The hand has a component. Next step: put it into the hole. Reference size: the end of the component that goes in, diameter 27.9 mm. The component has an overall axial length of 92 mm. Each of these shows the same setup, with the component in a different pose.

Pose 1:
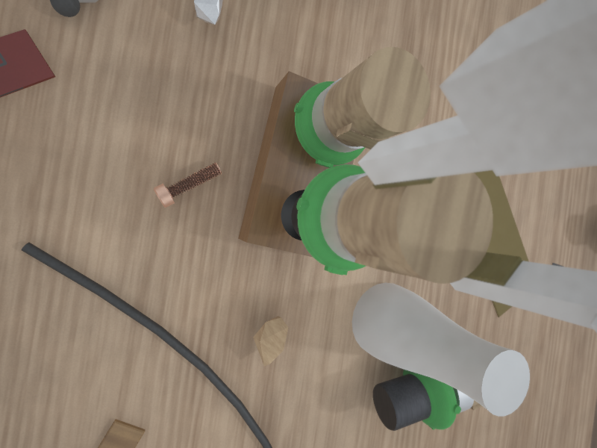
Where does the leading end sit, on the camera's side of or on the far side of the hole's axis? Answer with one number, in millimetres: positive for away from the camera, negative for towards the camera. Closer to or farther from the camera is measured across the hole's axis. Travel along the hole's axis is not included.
-1
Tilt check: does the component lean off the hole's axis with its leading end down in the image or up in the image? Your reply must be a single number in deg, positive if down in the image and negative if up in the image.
0
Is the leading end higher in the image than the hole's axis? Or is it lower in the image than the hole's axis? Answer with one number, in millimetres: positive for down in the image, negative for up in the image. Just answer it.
0
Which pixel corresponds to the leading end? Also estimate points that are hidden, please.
[315, 216]
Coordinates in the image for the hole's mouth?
[305, 215]
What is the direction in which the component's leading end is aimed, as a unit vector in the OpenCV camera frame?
[-0.34, -0.03, 0.94]

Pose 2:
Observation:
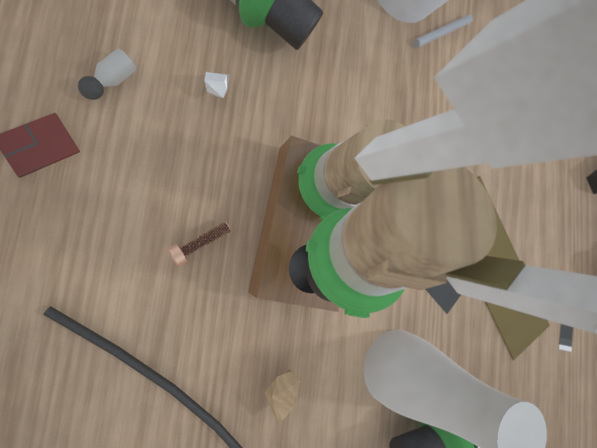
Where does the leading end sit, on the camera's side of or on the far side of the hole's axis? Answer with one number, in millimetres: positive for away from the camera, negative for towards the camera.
+1
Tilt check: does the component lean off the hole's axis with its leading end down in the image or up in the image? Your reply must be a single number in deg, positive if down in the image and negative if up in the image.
+15
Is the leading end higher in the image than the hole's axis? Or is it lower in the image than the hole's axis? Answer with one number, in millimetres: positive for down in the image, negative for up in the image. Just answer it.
+2
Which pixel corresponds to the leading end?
[332, 275]
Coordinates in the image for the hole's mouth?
[312, 268]
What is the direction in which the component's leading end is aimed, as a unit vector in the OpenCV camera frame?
[-0.25, 0.35, 0.90]

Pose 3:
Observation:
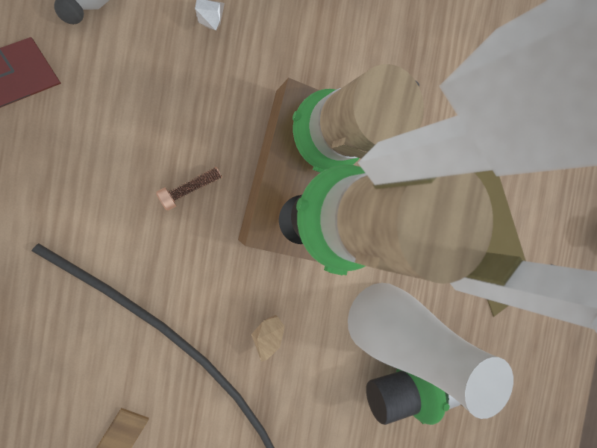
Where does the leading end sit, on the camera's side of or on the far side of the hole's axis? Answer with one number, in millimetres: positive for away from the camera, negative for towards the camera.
-1
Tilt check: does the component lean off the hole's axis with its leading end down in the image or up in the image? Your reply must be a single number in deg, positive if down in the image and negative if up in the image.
+3
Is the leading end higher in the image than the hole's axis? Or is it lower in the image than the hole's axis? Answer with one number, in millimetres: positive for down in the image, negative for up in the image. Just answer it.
-3
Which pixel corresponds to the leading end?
[315, 216]
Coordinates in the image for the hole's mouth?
[302, 219]
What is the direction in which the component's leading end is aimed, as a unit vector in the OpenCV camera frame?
[-0.35, -0.03, 0.94]

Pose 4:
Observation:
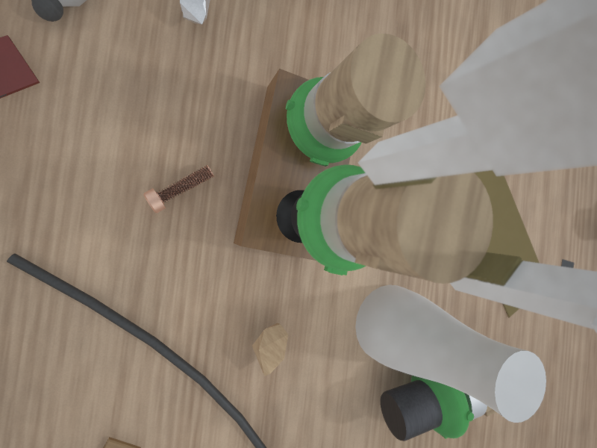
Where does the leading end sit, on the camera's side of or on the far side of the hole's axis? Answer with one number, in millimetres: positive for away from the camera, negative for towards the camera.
+4
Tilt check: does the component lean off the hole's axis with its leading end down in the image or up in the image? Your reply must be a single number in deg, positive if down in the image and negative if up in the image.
-2
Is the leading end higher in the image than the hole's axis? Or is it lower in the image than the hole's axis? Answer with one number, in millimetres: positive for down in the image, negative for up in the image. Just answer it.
0
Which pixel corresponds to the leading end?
[315, 216]
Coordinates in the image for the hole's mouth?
[301, 216]
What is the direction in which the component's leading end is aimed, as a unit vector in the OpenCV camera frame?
[-0.35, -0.03, 0.94]

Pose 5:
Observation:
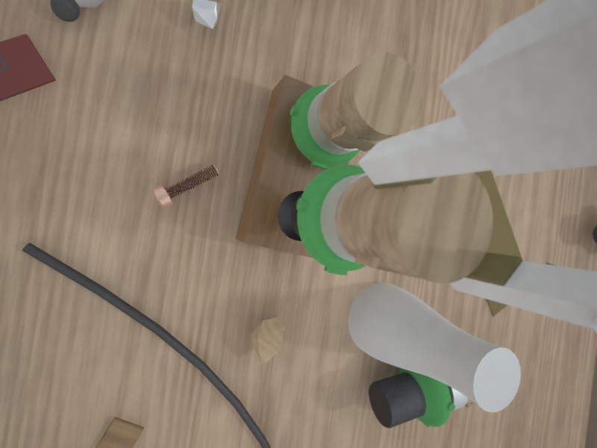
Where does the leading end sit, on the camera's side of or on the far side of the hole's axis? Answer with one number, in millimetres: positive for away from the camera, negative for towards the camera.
0
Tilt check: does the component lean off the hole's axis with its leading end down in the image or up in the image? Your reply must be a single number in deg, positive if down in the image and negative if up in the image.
0
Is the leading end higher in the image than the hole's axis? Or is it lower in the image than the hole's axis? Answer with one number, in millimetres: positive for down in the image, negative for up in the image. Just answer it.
0
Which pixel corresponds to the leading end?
[315, 216]
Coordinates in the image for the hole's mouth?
[301, 216]
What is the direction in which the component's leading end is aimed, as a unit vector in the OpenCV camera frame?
[-0.35, -0.03, 0.94]

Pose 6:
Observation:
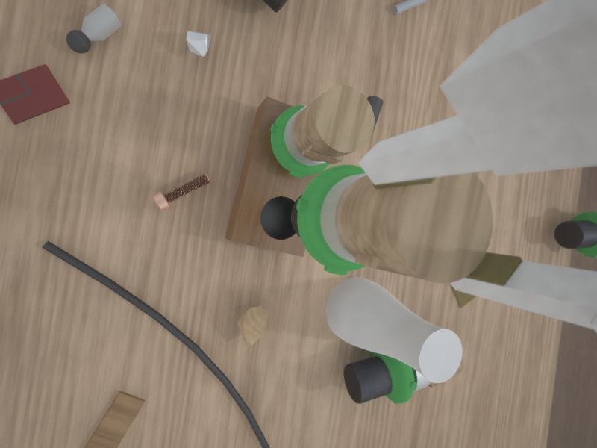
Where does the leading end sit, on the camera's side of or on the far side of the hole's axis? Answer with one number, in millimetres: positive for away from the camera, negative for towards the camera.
+2
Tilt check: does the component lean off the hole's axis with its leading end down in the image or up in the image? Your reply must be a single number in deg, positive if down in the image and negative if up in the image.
0
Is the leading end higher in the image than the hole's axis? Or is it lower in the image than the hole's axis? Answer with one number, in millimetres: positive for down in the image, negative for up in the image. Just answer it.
-2
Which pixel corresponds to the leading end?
[315, 216]
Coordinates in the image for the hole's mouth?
[281, 218]
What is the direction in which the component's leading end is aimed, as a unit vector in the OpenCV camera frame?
[-0.35, -0.03, 0.94]

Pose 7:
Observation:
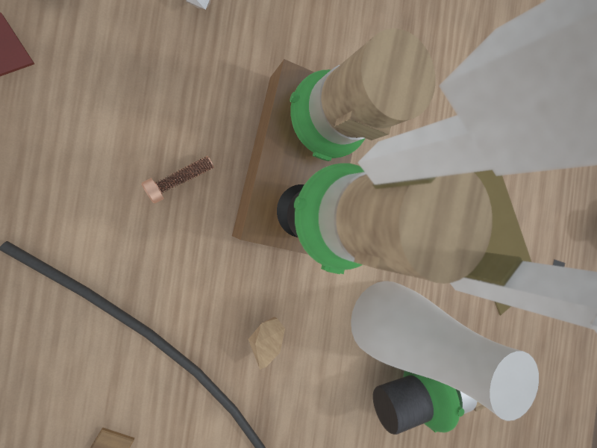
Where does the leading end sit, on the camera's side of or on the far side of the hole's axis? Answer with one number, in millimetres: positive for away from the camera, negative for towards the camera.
+2
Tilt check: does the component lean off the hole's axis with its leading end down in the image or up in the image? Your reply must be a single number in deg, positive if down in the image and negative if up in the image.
0
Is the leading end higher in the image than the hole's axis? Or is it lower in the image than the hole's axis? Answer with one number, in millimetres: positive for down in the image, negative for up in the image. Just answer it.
+2
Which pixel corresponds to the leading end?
[311, 214]
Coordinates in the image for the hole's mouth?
[302, 211]
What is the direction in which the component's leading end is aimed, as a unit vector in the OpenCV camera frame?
[-0.37, -0.04, 0.93]

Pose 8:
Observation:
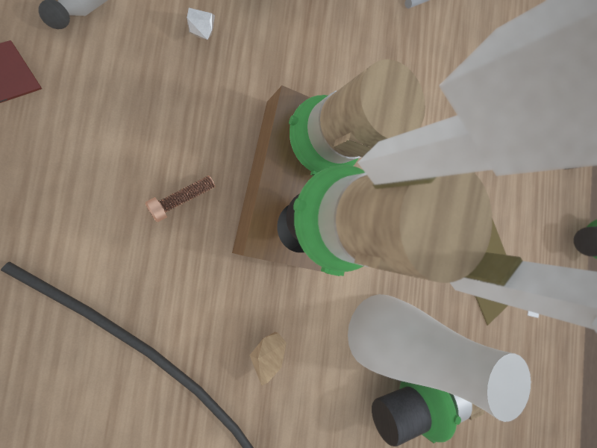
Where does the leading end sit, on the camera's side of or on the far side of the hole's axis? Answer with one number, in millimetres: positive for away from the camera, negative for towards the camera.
-2
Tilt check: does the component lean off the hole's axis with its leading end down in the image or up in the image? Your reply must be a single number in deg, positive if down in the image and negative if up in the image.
-3
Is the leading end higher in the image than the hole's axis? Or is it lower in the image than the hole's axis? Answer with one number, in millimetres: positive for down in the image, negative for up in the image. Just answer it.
-5
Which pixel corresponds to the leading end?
[310, 217]
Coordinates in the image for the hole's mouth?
[301, 227]
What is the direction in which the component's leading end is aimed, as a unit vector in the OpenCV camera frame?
[-0.38, -0.02, 0.93]
